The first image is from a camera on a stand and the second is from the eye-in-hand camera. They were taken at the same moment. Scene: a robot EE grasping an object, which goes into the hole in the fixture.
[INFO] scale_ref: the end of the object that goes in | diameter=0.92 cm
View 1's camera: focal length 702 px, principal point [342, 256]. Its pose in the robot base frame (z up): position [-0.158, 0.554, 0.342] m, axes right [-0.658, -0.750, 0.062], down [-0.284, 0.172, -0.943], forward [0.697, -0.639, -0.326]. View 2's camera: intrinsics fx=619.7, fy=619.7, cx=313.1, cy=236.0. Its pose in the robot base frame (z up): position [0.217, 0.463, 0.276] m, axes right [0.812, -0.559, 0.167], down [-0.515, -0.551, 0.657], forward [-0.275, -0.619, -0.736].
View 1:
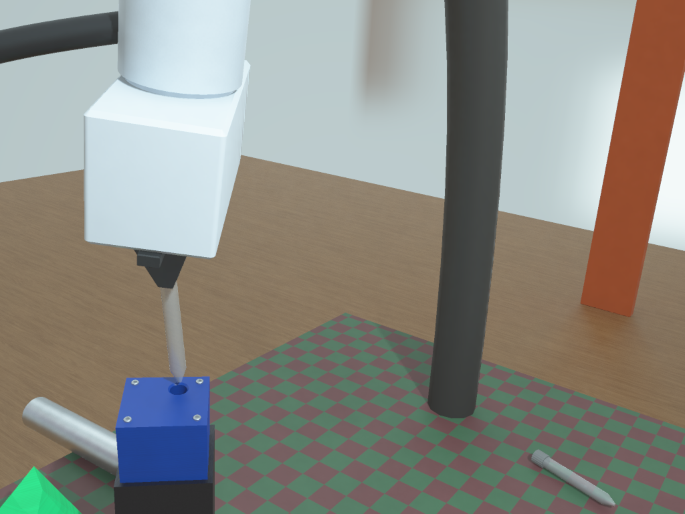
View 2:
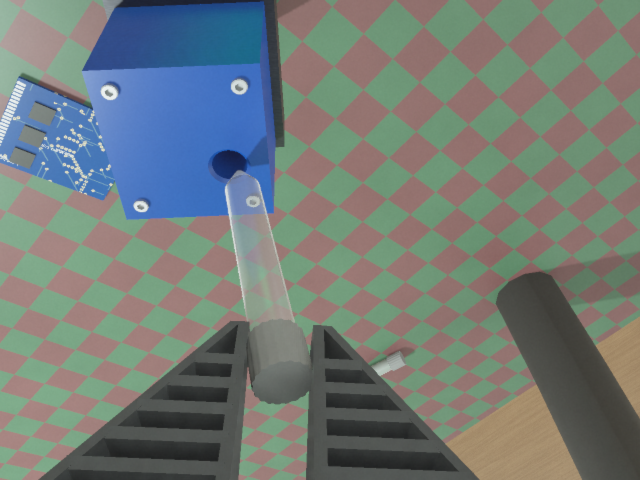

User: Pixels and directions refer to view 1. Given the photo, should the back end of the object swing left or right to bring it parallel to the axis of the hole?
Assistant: Right
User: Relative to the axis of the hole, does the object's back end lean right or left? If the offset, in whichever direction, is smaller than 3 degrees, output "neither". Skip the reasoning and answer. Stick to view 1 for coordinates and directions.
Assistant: Left
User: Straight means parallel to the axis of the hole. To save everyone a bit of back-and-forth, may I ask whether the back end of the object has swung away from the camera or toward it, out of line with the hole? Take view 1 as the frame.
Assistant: Away
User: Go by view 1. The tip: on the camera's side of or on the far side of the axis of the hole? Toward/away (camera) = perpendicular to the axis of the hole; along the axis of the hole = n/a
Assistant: Far side
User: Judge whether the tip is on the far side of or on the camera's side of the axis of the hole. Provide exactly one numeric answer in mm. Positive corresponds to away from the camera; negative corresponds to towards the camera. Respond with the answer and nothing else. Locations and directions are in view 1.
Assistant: +3
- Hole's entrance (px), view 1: [178, 388]
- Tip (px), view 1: [179, 381]
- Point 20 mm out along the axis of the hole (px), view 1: [177, 359]
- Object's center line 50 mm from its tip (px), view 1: [170, 299]
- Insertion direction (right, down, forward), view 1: [-0.08, 0.89, 0.45]
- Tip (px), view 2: [239, 174]
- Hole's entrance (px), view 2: [229, 167]
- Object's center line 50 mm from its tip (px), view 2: [265, 295]
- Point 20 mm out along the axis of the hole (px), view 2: [224, 213]
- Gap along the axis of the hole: 3 mm
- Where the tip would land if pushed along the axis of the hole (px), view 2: [239, 168]
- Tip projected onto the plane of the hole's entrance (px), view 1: [179, 385]
